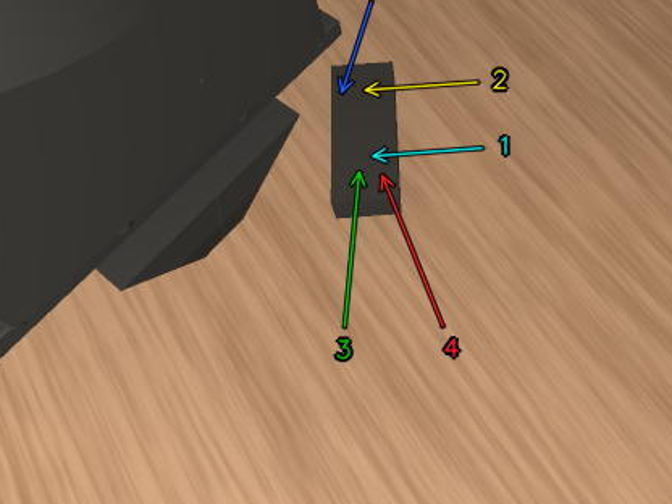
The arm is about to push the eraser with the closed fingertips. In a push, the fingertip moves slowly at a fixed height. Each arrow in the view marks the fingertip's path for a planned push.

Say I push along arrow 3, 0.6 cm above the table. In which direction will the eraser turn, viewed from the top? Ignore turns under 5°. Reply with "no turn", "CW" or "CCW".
no turn

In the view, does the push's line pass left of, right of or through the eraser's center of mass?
Through it

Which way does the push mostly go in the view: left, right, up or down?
up

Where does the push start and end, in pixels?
From (344, 327) to (359, 172)
